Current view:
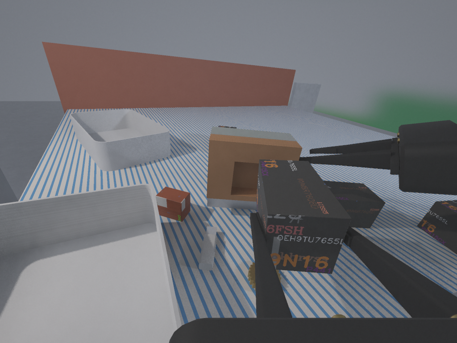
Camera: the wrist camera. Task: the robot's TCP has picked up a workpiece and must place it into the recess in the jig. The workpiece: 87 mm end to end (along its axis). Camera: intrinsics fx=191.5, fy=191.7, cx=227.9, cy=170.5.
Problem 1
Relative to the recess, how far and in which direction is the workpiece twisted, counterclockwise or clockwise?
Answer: It's twisted 5° counterclockwise.
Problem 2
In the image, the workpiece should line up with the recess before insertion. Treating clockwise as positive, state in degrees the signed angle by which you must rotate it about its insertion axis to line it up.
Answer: +5°
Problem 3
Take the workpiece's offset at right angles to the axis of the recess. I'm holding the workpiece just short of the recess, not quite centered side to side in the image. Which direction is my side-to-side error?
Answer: Rightward.
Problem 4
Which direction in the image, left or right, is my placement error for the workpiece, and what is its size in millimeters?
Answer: Right, 30.6 mm
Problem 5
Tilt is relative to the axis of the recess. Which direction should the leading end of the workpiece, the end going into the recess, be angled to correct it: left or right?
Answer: left
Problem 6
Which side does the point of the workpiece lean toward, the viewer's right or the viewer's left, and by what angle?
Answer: The viewer's right, 3°
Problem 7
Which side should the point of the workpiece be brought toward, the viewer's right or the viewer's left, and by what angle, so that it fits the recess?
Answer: The viewer's left, 3°
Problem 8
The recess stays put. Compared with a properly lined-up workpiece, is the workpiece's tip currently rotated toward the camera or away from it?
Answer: The tip is rotated 5° away from the camera.
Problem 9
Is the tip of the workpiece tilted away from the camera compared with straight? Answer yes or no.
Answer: yes
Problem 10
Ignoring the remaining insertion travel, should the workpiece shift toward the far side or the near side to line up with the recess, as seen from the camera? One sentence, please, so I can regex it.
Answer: It should shift toward the far side.
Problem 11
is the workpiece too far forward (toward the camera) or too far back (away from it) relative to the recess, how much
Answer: too far forward, 12.4 mm
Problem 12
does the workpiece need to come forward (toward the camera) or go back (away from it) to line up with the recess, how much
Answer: back, 12.4 mm
